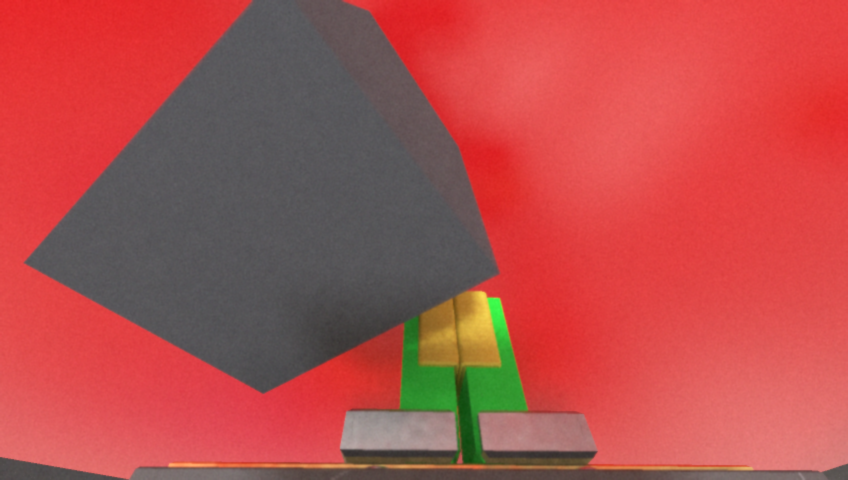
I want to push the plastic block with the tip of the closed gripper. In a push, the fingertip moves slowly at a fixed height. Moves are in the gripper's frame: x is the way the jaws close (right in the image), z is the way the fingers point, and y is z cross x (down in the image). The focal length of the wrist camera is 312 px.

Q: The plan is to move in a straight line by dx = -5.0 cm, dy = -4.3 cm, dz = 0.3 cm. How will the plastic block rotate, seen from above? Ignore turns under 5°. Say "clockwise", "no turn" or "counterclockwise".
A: clockwise

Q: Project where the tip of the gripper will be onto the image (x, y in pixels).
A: (262, 188)

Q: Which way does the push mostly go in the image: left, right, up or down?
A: left

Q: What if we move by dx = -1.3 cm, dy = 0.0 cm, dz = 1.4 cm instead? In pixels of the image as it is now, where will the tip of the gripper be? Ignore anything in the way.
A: (410, 282)

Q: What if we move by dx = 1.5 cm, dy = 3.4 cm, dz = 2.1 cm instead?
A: (473, 325)

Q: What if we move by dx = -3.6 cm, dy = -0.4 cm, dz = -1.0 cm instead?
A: (327, 329)

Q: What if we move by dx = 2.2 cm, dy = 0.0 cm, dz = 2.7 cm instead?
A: (500, 259)
